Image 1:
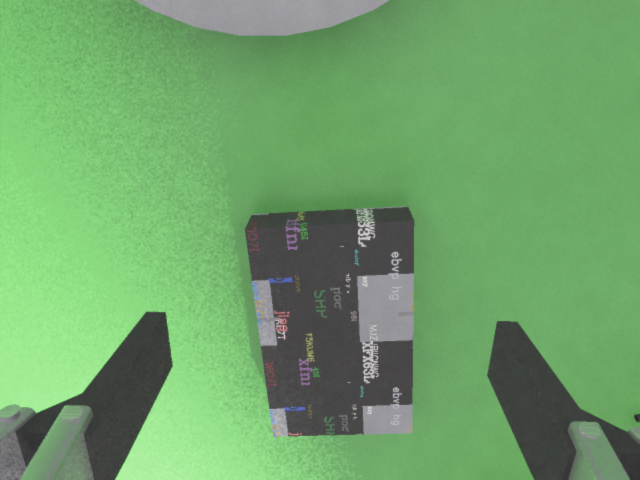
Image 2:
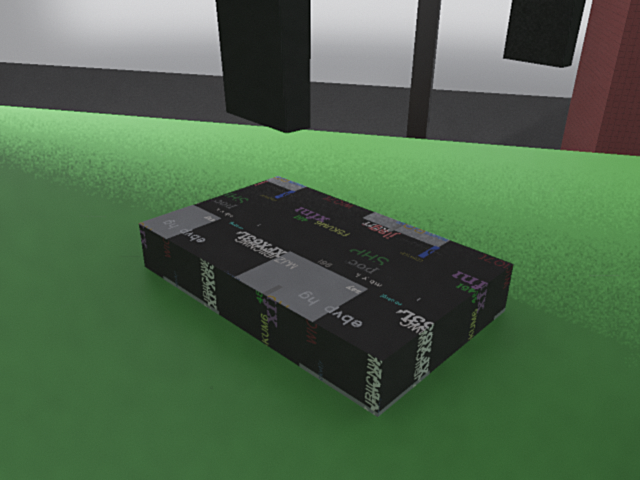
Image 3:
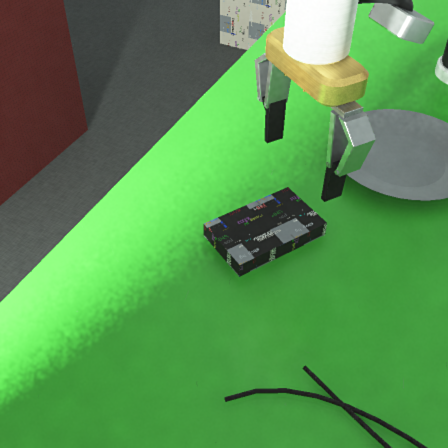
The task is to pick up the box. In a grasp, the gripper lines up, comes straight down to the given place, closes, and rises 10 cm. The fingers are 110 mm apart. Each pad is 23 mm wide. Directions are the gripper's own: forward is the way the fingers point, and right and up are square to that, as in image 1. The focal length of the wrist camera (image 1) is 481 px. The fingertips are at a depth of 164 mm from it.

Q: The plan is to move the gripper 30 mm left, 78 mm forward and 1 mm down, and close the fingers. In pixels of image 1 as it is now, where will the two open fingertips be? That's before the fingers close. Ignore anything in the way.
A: (160, 249) and (382, 254)

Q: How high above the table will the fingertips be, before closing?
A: 9 mm

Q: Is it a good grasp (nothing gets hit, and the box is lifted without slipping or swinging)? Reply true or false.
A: false

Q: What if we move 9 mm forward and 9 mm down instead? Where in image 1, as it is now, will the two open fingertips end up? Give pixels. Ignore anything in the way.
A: (180, 346) and (480, 355)

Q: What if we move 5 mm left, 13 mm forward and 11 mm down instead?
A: (169, 344) and (462, 353)

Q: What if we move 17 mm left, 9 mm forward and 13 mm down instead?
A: (134, 355) and (431, 363)

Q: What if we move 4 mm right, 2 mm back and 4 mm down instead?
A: (181, 353) and (505, 362)
